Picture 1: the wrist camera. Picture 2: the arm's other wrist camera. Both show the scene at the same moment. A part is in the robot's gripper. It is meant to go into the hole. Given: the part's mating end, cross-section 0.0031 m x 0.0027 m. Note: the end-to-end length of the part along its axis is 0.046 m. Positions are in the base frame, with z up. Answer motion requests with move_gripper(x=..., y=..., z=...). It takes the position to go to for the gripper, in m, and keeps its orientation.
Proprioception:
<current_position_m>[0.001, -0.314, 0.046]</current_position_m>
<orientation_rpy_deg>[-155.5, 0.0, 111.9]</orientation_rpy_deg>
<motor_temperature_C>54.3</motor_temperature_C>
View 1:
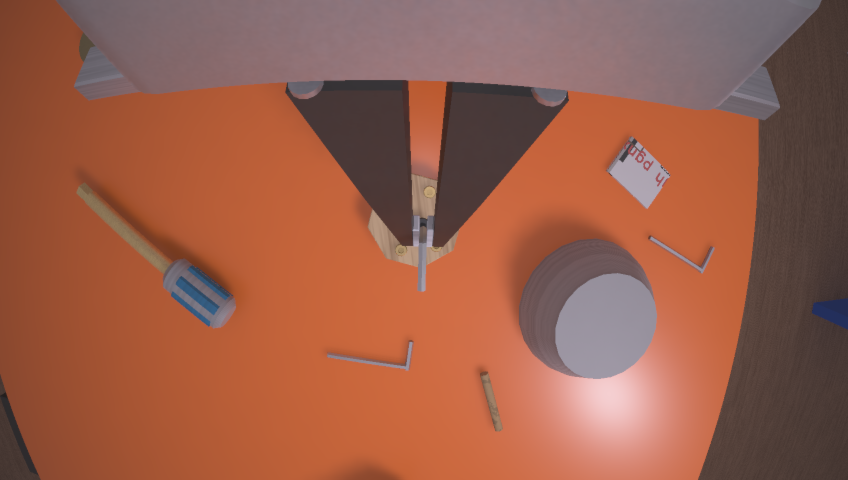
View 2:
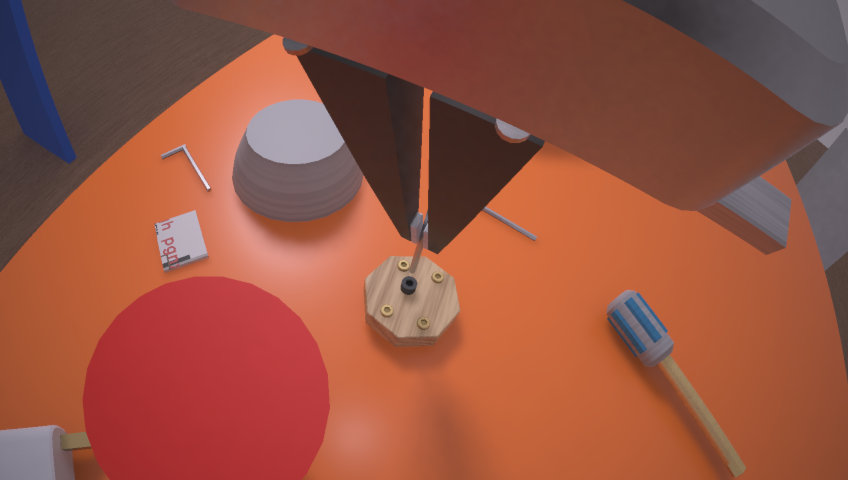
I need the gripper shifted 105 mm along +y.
move_gripper(x=0.001, y=-0.209, z=0.046)
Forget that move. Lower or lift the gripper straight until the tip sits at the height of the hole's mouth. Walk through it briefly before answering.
Now at [0.001, -0.314, 0.046]
Move by [0.000, 0.000, -0.009]
x: 0.001 + 0.000 = 0.001
y: -0.314 + 0.000 = -0.314
z: 0.046 - 0.009 = 0.037
Final answer: move_gripper(x=0.001, y=-0.314, z=0.037)
